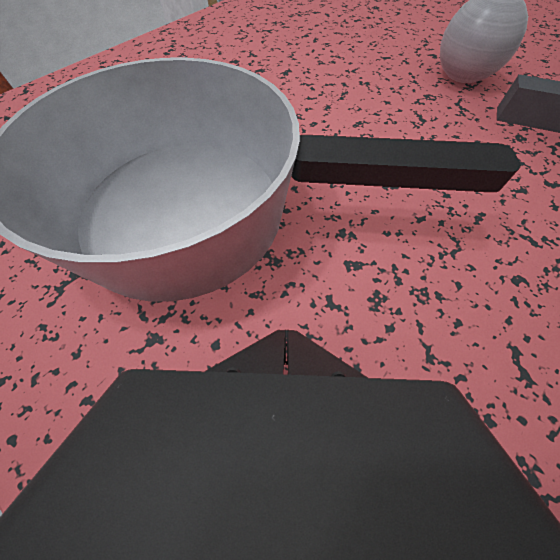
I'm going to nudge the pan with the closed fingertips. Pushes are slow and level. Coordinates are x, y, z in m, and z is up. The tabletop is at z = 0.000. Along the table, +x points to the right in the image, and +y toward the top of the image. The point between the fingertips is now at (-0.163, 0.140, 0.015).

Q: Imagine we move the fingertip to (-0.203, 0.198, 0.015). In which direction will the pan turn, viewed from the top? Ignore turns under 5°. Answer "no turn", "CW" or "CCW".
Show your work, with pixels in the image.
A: The push goes from (286, 333) to (219, 241).
In the image, it goes mostly up.
The center of mass is at (180, 188). Projected to the push's height, it's at (183, 195).
The push's line passes through the center of mass.
Pushing up, through the center of mass, slides it with almost no turn.
Answer: no turn
